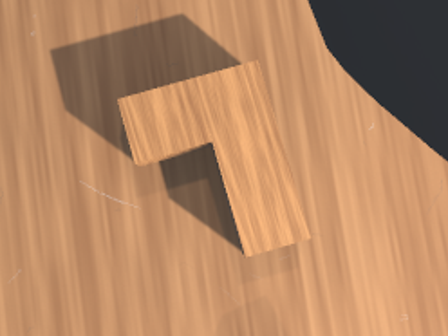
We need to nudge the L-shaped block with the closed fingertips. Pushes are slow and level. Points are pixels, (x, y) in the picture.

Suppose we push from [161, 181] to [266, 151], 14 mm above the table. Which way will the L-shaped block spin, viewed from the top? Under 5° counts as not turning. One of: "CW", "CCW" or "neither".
CCW
